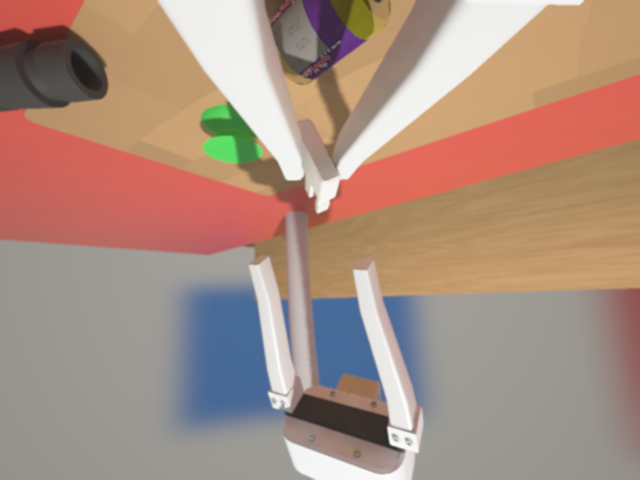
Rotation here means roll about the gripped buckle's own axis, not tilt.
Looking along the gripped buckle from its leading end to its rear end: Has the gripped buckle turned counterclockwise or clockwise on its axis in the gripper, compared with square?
clockwise

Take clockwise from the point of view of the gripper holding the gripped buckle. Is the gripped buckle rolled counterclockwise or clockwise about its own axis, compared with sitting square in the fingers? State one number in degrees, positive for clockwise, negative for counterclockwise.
-23.1

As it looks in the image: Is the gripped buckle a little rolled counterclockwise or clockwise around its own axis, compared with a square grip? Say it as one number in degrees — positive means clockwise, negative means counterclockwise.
-23.1

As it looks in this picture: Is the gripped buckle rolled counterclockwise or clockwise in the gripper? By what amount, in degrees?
counterclockwise, 23.1°
